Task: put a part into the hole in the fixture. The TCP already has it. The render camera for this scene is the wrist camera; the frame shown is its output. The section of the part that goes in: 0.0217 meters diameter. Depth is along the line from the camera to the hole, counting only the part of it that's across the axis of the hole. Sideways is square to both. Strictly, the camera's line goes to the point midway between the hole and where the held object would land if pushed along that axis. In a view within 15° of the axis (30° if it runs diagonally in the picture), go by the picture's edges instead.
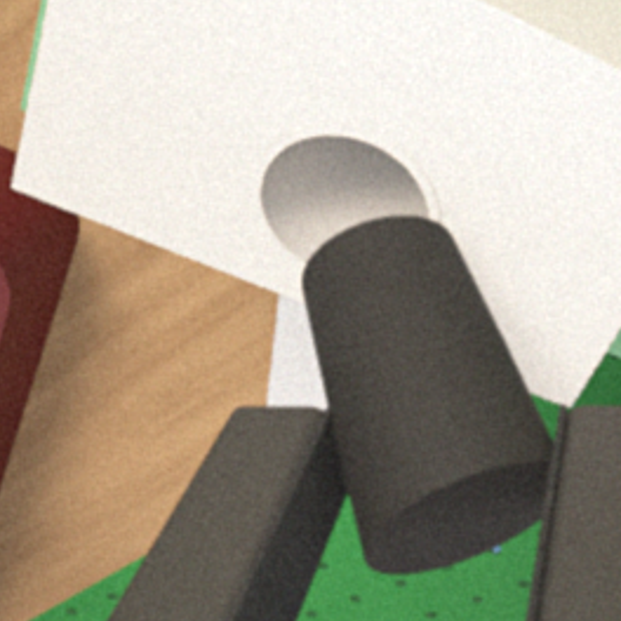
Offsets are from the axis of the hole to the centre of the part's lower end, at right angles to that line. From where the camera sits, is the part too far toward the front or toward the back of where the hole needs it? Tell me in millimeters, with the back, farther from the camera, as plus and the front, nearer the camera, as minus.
+0.8 mm

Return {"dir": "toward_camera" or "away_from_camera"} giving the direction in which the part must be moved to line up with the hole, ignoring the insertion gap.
{"dir": "toward_camera"}
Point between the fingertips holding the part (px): (453,443)

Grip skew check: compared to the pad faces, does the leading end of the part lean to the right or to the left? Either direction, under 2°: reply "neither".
Left
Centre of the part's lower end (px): (381,267)
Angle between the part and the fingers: 35°

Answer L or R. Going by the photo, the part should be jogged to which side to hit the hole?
L

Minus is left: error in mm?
7.3 mm
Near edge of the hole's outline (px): (378,146)

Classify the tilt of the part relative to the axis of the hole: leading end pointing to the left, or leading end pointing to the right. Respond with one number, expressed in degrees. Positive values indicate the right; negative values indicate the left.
-34

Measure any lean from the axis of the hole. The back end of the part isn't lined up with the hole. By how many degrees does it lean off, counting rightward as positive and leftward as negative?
+34°
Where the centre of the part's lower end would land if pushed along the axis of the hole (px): (394,239)
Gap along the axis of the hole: 6.7 mm

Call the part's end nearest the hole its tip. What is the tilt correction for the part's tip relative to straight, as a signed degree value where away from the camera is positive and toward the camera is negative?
+5°

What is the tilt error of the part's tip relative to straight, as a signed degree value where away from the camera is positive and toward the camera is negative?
-5°
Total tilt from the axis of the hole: 34°
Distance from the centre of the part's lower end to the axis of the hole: 7.4 mm
